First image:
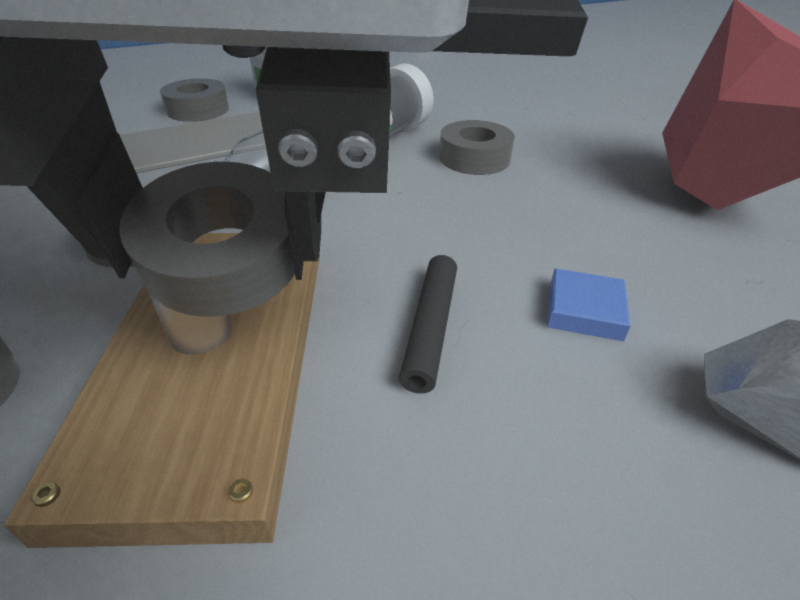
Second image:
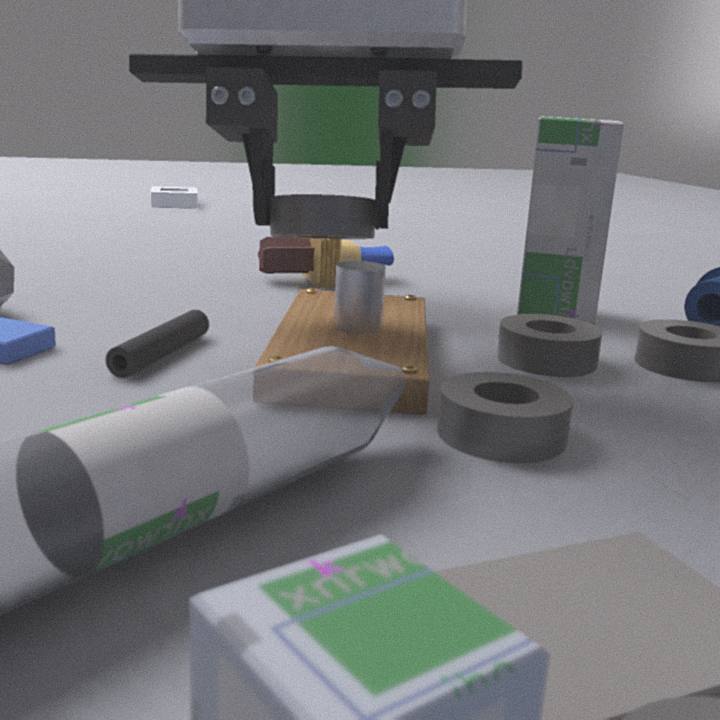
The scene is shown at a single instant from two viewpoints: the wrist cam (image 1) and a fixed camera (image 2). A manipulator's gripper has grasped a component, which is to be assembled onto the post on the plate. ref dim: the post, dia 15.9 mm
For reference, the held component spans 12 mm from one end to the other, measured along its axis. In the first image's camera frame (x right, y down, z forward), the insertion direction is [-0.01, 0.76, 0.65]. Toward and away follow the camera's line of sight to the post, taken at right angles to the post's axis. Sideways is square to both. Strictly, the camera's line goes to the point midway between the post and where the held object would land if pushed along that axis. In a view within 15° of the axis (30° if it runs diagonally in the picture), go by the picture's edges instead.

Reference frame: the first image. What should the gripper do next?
Tilt the component's rear end 3° right and 11° away from the camera, pivoting on its leading end. Shift the component 10 mm left and 10 mm away from the camera. Then guide it straight on.
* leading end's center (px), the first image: (223, 255)
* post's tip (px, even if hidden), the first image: (179, 270)
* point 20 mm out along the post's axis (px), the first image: (153, 194)
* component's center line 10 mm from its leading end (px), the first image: (213, 221)
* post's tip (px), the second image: (361, 265)
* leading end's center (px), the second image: (322, 237)
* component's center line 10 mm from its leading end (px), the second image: (323, 205)
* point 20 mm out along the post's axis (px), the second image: (364, 202)
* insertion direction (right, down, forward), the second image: [-0.05, 0.95, 0.30]
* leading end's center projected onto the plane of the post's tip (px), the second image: (321, 260)
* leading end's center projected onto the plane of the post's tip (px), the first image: (231, 282)
